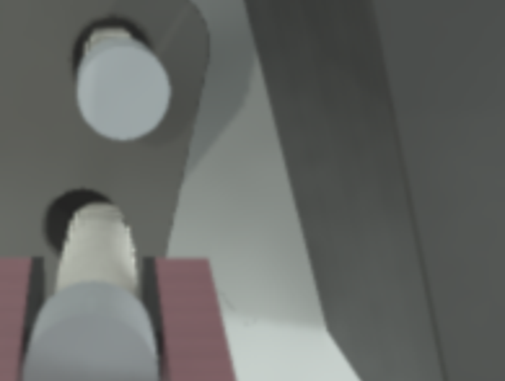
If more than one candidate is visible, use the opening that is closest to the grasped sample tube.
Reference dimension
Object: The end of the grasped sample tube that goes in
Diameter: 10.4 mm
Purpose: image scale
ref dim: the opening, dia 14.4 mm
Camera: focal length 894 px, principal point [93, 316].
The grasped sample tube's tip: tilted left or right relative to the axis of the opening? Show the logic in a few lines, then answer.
Tip at [100, 232]
50 mm back along its center line: [94, 314]
If it were straight, that would be at [111, 358]
The difference has a component of 14.3 px left
At about 8.61 px/mm, that's 14.3 / 8.61 = 1.7 mm
Its tail end leans asin(1.7 / 50) = 2° that way, so its tip points right
So: Right

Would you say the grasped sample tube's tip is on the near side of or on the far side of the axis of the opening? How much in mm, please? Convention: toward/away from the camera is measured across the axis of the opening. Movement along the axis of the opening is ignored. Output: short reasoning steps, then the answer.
Tip at [100, 232], opening at [82, 226]
Gap along the axis ≈ 19.2 mm
Pushed straight in, it lands at [97, 202]
Its miss has a component of 22.6 px to the near side
Scale that way ≈ 5.1 px/mm
Offset = 22.6 / 5.1 = 4.4 mm
So: Near side, 4.4 mm

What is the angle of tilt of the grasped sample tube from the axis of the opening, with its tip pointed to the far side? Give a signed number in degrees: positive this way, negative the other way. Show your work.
Tip at [100, 232]
50 mm back along its center line: [94, 314]
If it were straight, that would be at [111, 358]
The difference has a component of 43.4 px to the near side
At about 7.89 px/mm, that's 43.4 / 7.89 = 5.5 mm
Its tail end leans asin(5.5 / 50) = 6° that way, so its tip points to the far side
So: 6

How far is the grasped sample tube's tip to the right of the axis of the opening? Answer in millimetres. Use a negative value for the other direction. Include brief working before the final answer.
Tip at [100, 232], opening at [82, 226]
Gap along the axis ≈ 19.2 mm
Pushed straight in, it lands at [97, 202]
Its miss has a component of 16.3 px right
Scale that way ≈ 5.27 px/mm
Offset = 16.3 / 5.27 = 3.1 mm
So: 3.1
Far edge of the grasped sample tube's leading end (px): [101, 259]
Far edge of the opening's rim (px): [84, 261]
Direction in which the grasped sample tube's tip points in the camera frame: [0.02, -0.28, 0.96]
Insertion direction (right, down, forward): [-0.02, -0.38, 0.92]
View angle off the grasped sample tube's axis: 11°
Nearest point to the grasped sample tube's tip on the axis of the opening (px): [83, 258]
